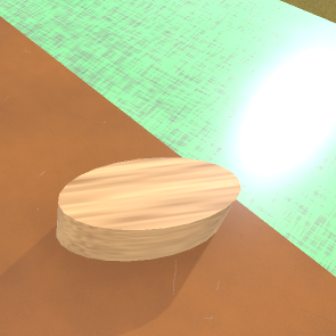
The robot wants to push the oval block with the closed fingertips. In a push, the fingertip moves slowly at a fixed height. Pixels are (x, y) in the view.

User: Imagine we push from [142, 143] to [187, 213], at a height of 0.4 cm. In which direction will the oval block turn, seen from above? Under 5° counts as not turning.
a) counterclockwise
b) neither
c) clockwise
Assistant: c
